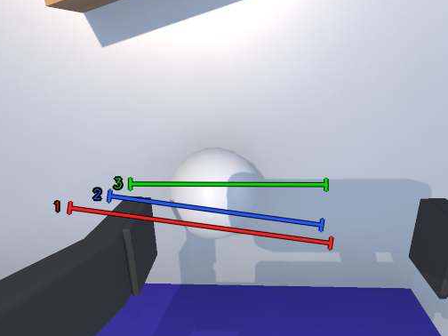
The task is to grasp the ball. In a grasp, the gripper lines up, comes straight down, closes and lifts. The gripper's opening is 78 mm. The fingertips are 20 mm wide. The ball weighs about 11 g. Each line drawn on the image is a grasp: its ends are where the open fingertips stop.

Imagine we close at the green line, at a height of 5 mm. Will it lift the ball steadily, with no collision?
Yes
